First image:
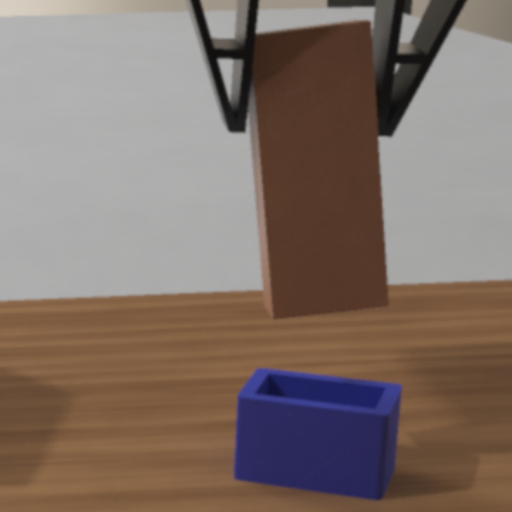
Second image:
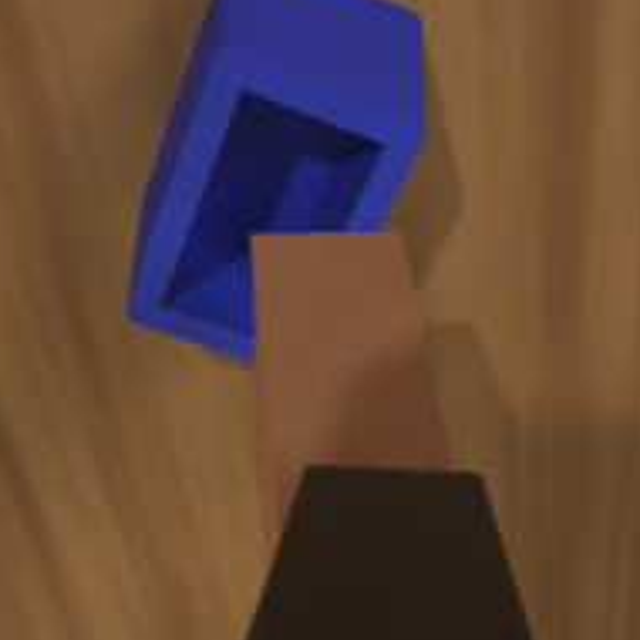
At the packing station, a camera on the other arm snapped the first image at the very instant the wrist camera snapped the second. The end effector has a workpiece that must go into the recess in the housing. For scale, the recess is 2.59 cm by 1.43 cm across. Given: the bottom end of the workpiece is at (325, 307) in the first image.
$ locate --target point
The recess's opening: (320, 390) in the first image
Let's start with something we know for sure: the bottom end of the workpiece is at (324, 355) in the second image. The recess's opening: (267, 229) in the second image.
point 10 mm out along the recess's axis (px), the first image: (323, 347)
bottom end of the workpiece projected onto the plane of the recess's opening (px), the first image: (320, 381)

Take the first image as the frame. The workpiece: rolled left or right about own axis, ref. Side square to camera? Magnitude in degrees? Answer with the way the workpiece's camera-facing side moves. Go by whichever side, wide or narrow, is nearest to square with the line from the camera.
right, 10°

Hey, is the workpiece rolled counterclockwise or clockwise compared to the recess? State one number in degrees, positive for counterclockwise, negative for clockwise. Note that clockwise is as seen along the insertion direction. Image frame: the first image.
21
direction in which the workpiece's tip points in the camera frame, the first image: [0.13, 0.96, 0.24]

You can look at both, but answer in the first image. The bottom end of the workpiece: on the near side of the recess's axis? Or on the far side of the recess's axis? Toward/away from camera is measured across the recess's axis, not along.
far side

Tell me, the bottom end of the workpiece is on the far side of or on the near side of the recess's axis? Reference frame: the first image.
far side
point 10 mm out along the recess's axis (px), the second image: (262, 293)
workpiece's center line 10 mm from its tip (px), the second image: (333, 418)
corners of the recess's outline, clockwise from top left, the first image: (268, 373), (385, 387), (375, 408), (254, 393)
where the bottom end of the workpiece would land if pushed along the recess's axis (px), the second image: (327, 241)
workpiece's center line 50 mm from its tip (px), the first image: (308, 75)

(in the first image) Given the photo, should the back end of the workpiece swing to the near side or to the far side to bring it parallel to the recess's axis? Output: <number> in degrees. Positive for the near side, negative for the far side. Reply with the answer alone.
4

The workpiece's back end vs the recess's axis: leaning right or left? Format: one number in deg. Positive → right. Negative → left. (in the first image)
-8

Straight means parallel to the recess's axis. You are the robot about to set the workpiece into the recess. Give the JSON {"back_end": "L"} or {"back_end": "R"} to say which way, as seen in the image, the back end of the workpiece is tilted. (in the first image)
{"back_end": "L"}

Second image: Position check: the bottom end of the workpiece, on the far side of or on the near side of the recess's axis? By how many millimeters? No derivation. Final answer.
far side, 1 mm
